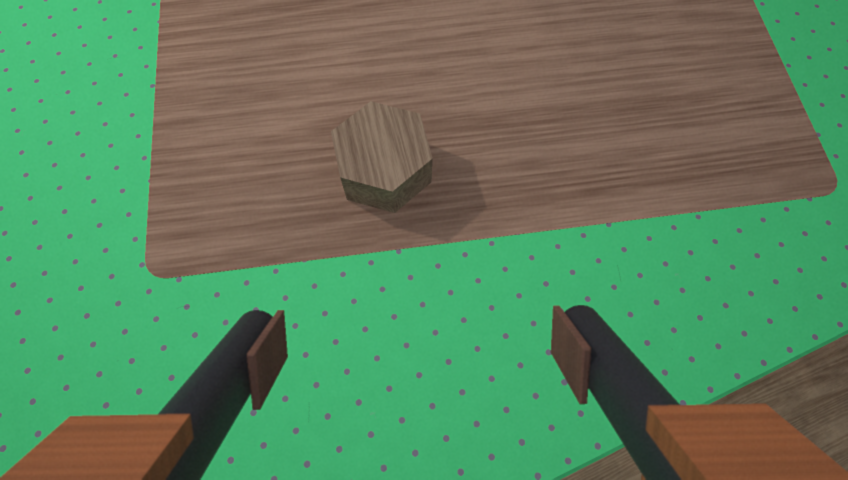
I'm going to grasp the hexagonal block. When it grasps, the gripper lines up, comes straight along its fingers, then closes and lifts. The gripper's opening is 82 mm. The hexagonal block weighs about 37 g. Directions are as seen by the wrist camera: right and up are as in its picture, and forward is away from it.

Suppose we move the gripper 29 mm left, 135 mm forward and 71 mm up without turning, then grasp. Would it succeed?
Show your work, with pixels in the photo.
Open fingertips: (296, 166) and (442, 164)
Their height above the table: 15 mm
Way in: clear.
The fingers overlap it by 21 mm from their tips.
Width at the pads: 52 mm
Once gripped, the pads press on it about 5° from head-on.
Weight: about 37 g
Center of mass: (382, 157)
The pads can hold that.
Answer: Yes.

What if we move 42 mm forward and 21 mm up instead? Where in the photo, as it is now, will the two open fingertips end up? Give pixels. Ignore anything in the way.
(314, 259) and (525, 256)

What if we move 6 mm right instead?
(306, 333) and (570, 329)

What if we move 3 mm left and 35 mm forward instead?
(302, 316) and (520, 313)

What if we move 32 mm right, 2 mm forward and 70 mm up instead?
(390, 107) and (651, 104)
